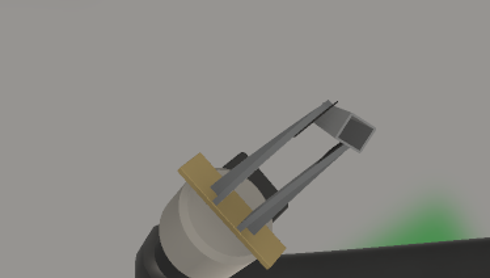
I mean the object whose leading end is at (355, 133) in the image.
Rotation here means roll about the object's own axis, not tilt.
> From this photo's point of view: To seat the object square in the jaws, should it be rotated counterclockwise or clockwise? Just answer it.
Clockwise
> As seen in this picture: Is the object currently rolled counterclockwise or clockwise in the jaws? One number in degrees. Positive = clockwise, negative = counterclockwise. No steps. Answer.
-19
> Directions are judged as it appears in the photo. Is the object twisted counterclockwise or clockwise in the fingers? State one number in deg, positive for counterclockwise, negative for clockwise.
19
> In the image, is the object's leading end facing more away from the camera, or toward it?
Toward
